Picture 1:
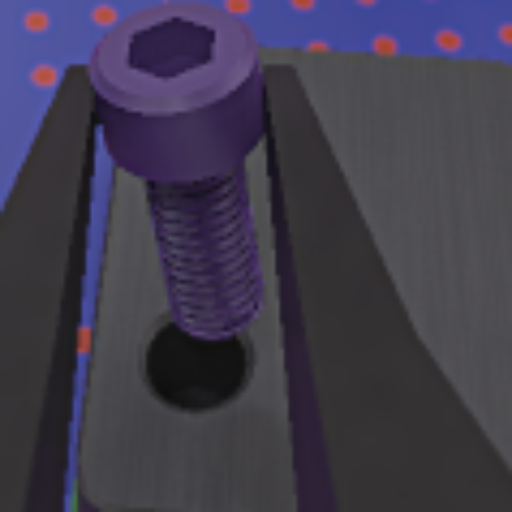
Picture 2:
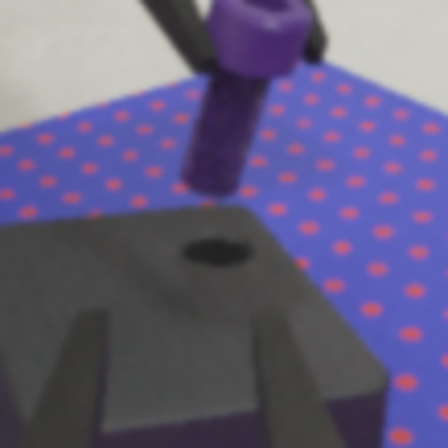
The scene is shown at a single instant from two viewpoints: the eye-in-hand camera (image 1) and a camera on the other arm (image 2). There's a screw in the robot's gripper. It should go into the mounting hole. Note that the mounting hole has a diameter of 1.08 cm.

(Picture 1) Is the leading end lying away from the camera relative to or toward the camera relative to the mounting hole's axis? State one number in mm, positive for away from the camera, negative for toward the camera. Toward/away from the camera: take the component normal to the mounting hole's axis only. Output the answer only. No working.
-0.4

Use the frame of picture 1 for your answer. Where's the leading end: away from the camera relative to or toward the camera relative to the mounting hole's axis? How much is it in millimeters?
0.4 mm toward

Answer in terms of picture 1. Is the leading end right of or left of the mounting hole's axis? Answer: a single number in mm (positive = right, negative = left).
2.1

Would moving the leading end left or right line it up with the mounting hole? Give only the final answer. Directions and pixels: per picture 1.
left

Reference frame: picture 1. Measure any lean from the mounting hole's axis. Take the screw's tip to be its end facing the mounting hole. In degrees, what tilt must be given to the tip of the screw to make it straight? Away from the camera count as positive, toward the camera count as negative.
+11°

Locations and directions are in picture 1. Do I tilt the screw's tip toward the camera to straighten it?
No.

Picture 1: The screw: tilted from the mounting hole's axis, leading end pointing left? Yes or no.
no

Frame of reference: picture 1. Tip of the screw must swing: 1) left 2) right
1
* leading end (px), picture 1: (217, 302)
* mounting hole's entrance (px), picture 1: (196, 357)
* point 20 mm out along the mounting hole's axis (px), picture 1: (197, 251)
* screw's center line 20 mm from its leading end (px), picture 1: (190, 154)
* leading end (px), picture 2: (207, 182)
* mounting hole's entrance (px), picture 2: (216, 248)
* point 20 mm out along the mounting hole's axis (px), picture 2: (223, 133)
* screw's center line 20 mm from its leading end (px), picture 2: (241, 74)
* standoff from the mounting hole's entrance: 11.6 mm
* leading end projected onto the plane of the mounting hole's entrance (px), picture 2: (203, 248)
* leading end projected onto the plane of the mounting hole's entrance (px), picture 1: (215, 361)
